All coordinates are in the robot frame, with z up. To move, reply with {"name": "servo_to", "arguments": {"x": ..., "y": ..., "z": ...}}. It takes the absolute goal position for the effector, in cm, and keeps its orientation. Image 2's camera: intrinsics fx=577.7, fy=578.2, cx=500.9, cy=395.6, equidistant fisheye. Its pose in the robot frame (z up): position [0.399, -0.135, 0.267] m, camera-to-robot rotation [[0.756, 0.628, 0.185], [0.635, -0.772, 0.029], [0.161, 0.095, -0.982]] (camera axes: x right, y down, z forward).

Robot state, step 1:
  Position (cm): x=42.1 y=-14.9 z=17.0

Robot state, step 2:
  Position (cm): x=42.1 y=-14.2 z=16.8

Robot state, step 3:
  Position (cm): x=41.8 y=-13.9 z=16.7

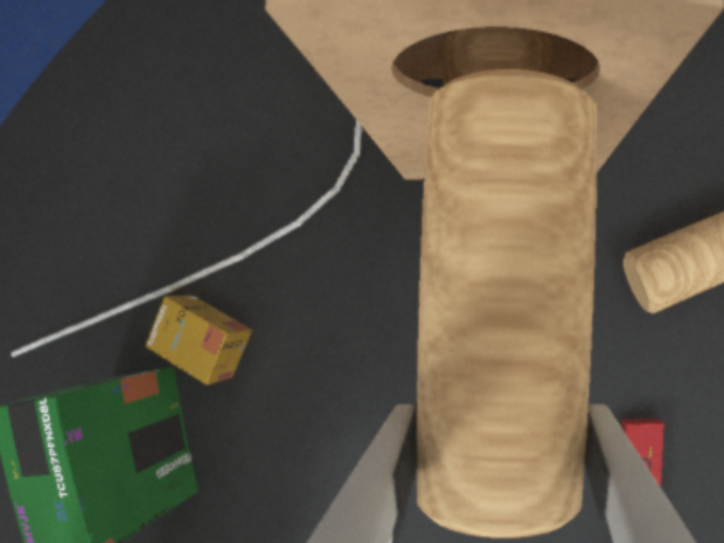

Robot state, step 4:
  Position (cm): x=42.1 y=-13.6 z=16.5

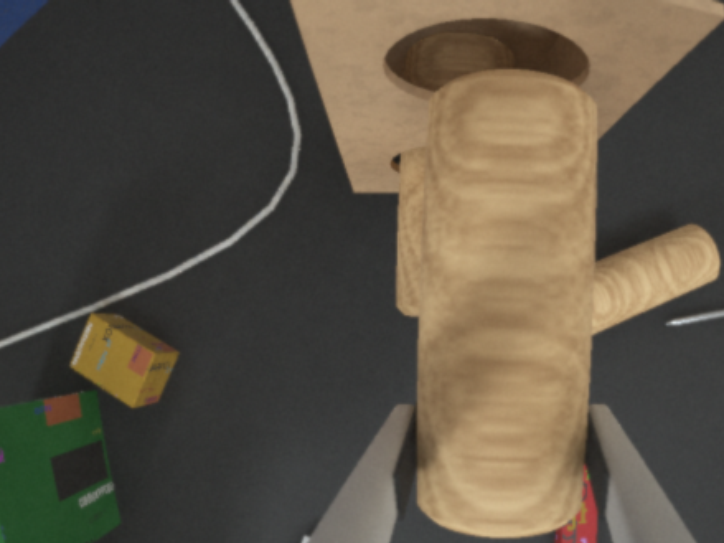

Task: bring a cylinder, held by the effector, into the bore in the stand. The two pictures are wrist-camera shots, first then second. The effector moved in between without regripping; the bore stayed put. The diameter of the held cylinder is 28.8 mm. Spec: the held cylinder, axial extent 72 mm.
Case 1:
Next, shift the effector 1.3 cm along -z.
{"name": "servo_to", "arguments": {"x": 42.1, "y": -13.6, "z": 15.2}}
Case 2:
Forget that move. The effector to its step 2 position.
{"name": "servo_to", "arguments": {"x": 42.1, "y": -14.2, "z": 16.8}}
